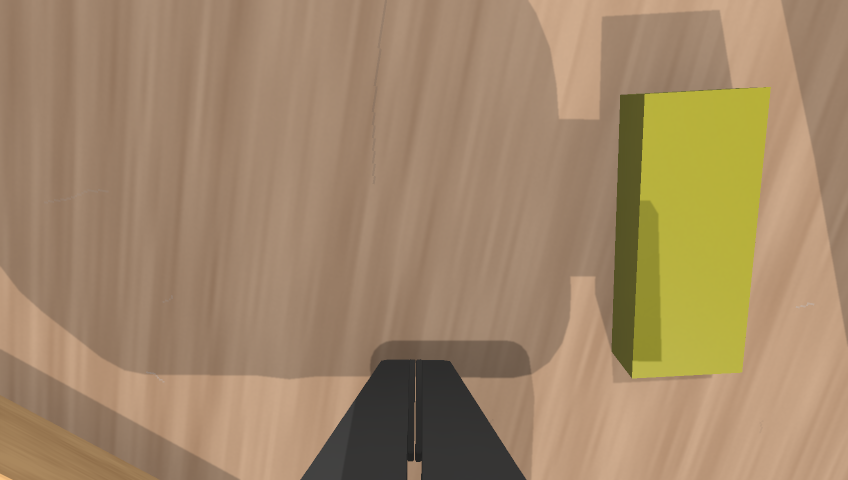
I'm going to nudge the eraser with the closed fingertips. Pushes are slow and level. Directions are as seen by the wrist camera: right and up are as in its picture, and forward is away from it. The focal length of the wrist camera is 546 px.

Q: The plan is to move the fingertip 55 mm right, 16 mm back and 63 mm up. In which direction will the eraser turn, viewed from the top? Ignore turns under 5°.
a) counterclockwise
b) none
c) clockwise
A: c

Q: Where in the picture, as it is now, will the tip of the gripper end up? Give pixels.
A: (717, 39)
